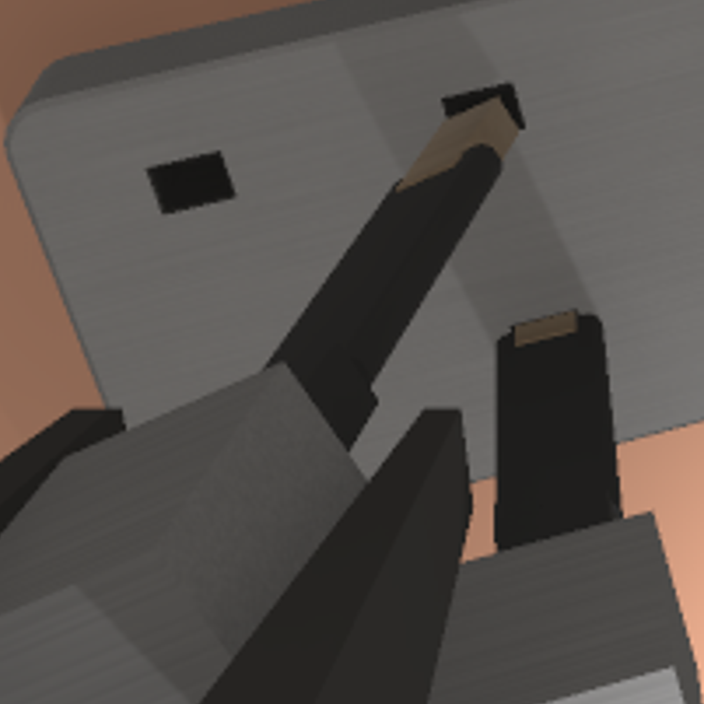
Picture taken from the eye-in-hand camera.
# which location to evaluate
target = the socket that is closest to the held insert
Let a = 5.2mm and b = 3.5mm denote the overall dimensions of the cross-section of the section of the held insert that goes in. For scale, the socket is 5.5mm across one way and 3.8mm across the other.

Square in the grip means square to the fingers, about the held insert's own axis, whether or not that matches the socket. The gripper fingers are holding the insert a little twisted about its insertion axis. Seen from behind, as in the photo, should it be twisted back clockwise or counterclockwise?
Clockwise
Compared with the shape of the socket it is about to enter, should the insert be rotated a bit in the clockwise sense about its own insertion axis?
Yes
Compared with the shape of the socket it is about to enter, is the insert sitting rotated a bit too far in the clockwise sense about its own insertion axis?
No
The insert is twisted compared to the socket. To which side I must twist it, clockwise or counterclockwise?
Clockwise
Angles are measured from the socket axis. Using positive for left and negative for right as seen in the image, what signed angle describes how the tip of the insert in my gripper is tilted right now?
-14°
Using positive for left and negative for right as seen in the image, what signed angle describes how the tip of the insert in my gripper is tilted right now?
-14°
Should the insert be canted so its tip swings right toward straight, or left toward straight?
Left
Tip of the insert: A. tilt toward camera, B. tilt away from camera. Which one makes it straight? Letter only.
B
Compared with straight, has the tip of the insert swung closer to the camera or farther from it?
closer
